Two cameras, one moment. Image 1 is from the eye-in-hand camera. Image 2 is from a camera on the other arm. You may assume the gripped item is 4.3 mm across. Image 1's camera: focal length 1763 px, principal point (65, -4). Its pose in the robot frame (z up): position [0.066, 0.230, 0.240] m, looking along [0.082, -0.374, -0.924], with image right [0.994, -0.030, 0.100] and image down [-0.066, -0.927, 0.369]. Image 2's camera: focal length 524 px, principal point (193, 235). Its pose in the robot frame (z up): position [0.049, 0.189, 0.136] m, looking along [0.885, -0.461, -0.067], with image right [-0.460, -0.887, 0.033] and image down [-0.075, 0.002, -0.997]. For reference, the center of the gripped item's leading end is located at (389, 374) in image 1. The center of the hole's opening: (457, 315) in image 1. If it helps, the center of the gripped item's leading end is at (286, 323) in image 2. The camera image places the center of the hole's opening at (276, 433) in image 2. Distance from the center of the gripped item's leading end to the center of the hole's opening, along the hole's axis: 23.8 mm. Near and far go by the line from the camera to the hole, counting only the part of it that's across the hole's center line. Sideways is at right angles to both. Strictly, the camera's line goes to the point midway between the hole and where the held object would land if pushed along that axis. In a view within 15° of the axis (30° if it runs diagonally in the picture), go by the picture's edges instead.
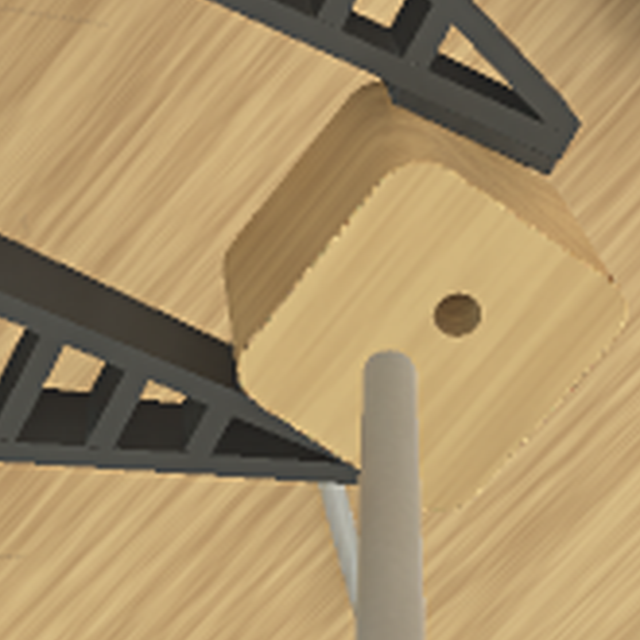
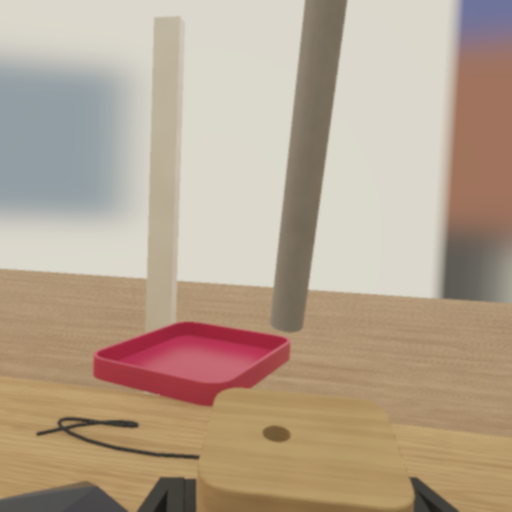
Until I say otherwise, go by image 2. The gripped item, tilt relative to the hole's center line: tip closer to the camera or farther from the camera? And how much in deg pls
8.2° farther
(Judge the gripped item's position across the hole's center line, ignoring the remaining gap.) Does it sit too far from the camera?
No.
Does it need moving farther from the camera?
Yes.
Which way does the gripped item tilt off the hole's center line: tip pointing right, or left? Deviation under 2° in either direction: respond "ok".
left
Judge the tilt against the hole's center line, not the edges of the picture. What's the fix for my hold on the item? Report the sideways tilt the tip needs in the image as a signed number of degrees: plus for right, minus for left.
3.8°
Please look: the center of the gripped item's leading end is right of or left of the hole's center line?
right
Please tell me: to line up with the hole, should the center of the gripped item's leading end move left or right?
left
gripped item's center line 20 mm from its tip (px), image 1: (389, 503)
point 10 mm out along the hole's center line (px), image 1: (478, 366)
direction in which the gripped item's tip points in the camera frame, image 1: [0.17, -0.25, 0.95]
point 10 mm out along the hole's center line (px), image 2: (279, 376)
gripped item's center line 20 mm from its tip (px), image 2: (305, 171)
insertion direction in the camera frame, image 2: [0.00, 0.98, 0.21]
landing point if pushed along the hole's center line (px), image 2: (279, 485)
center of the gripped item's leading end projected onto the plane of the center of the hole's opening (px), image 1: (350, 250)
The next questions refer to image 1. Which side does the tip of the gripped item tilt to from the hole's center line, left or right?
right
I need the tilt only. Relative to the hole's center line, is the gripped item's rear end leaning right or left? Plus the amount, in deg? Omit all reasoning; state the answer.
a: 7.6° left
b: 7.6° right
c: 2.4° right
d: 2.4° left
a
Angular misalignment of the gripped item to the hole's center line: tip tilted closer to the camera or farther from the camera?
farther
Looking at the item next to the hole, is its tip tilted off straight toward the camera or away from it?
Its tip is tilted off away from the camera.
